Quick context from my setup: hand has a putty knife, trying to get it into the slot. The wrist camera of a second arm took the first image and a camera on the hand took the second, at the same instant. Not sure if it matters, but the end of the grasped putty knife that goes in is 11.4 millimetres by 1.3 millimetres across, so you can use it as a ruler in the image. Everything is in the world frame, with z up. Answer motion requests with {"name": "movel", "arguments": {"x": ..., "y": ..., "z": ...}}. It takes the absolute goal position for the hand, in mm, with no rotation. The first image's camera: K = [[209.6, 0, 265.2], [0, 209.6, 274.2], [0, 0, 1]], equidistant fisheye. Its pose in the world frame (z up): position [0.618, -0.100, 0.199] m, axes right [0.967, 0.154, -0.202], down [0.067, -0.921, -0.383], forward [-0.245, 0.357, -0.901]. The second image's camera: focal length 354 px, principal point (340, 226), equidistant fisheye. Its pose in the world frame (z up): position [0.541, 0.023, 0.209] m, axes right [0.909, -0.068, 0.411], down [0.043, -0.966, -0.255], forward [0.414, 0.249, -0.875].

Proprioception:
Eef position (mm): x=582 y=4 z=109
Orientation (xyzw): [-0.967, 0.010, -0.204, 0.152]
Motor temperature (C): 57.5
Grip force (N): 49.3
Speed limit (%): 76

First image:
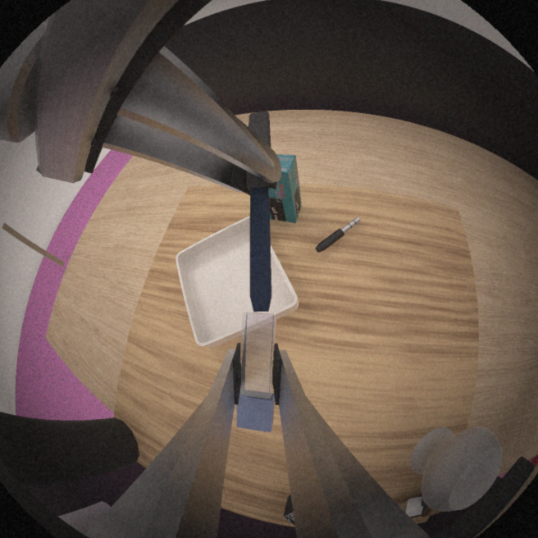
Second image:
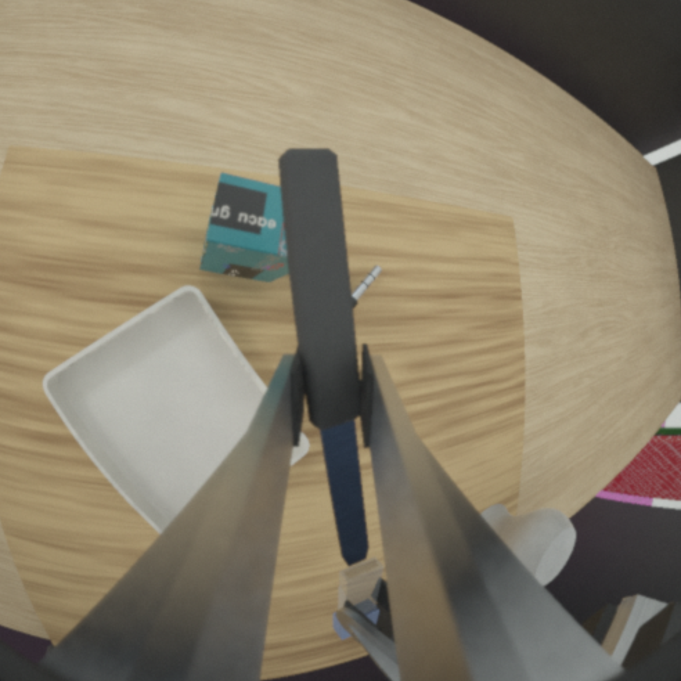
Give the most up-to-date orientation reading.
[-0.967, 0.010, -0.204, 0.152]

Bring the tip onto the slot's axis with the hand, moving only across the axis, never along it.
{"name": "movel", "arguments": {"x": 582, "y": 3, "z": 112}}
